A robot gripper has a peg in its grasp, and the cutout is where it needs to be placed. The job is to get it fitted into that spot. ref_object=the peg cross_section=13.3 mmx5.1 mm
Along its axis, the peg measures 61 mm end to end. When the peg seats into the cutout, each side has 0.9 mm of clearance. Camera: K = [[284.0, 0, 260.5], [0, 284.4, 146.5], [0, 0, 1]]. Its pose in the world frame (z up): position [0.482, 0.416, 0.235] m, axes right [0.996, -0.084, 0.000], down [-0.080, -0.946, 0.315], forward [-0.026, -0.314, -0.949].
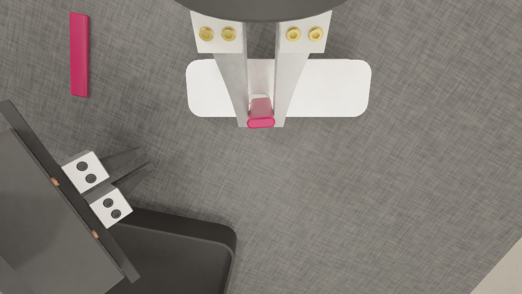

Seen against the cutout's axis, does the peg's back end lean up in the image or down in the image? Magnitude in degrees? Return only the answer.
0°

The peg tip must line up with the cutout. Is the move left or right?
left

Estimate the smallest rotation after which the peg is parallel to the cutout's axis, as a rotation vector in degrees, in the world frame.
[0, 0, 0]

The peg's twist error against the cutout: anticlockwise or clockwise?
The twist error is anticlockwise.

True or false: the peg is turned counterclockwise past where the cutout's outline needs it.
True

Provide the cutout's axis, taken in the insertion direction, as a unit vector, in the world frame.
[0.00, 0.00, -1.00]

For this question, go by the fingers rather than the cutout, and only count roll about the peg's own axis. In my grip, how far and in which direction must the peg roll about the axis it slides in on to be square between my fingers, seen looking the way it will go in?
5° clockwise

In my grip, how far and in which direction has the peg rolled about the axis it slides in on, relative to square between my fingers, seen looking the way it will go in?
5° counterclockwise

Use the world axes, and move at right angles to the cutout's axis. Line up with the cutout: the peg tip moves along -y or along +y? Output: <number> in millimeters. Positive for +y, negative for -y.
0
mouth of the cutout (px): (258, 99)
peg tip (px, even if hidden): (260, 101)
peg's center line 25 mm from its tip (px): (260, 108)
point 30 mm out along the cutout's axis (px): (257, 107)
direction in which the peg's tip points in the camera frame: [0.00, -0.32, 0.95]

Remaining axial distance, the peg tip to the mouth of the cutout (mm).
Unclear from nearly end-on: roughly 0 to 18 mm. A side view would help.
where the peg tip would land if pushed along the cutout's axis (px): (260, 99)
